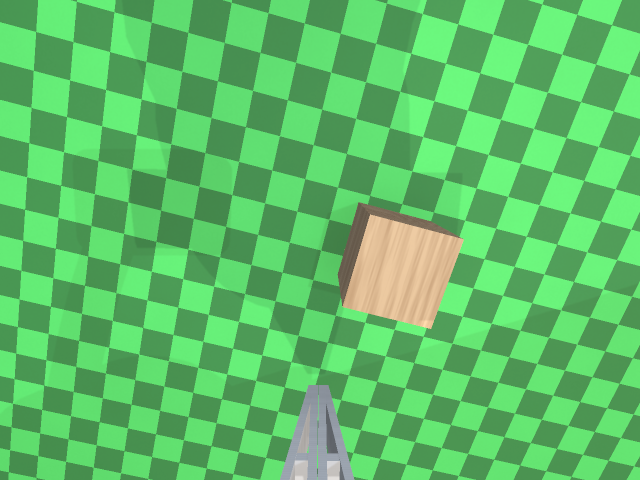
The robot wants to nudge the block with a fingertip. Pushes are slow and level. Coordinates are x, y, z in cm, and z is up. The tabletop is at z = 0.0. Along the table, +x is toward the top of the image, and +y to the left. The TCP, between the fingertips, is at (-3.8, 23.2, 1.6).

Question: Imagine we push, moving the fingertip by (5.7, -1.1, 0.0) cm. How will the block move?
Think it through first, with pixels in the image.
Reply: The push goes from (318, 401) to (352, 243).
In the image, it goes mostly up.
The center of mass is at (391, 259).
The push's line passes left of the center of mass.
Pushing up, left of the center of mass, turns it clockwise.
Answer: It slides, and turns clockwise by about 50° (seen from above).

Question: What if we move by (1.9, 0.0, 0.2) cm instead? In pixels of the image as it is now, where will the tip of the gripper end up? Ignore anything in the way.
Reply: (318, 355)
